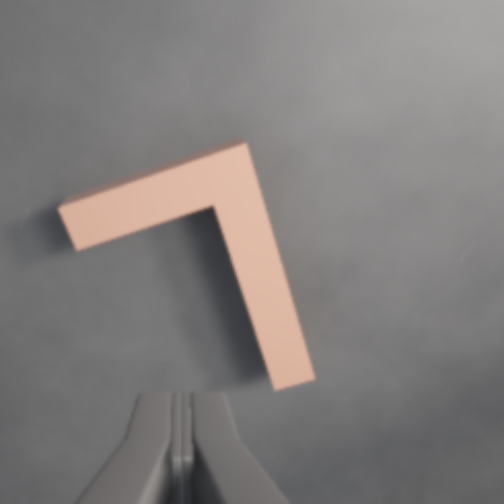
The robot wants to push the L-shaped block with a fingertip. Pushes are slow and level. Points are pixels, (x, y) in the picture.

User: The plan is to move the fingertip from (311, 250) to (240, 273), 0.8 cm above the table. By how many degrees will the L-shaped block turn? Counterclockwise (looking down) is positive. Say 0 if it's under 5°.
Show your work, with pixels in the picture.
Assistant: In the picture, it goes mostly left.
The center of mass is at (218, 247).
The push's line passes below the center of mass.
Pushing left, below the center of mass, turns it clockwise.
Answer: -21
